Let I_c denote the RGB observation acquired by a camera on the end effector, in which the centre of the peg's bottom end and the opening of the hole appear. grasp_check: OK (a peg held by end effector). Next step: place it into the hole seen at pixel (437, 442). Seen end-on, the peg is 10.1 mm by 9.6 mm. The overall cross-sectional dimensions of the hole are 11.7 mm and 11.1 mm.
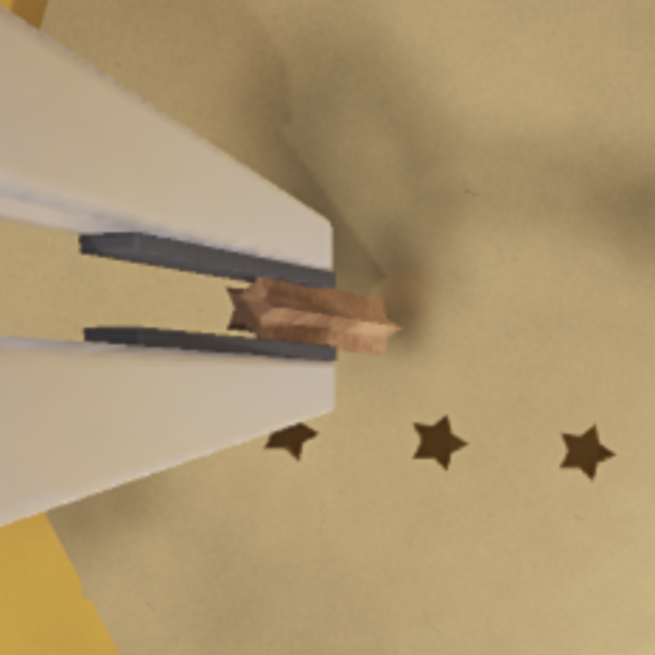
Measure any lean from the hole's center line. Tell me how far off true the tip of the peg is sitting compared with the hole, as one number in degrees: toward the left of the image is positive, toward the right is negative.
-12°
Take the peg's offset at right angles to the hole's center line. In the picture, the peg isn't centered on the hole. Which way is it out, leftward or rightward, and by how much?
Leftward, 7.8 mm
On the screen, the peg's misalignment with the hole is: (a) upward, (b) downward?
(a) upward
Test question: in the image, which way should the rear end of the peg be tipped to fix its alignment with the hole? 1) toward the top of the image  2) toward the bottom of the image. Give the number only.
2
